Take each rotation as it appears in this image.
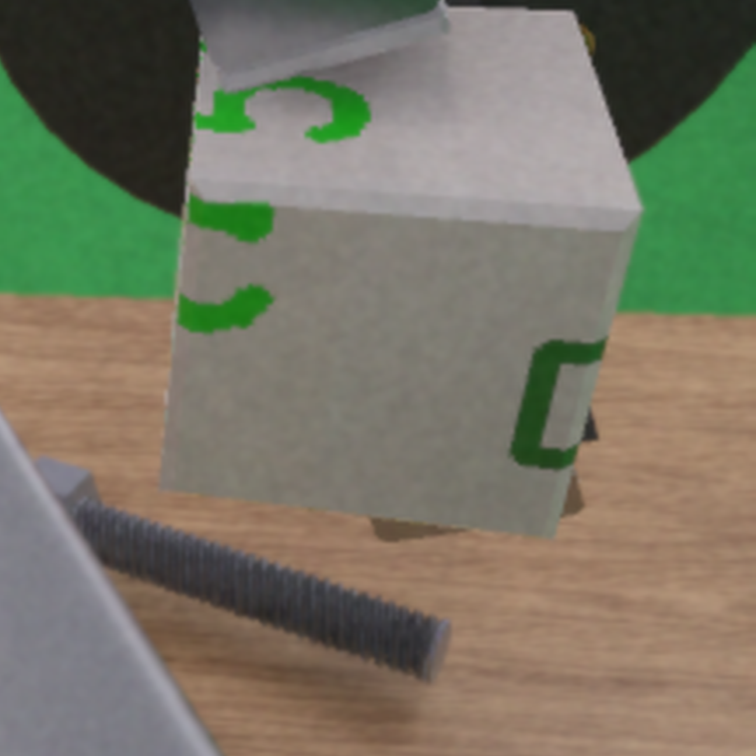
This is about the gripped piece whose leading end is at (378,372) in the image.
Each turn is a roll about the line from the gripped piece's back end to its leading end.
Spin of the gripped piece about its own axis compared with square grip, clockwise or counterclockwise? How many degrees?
22° clockwise
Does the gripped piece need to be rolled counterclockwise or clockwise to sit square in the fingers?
counterclockwise
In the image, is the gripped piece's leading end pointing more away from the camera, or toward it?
toward
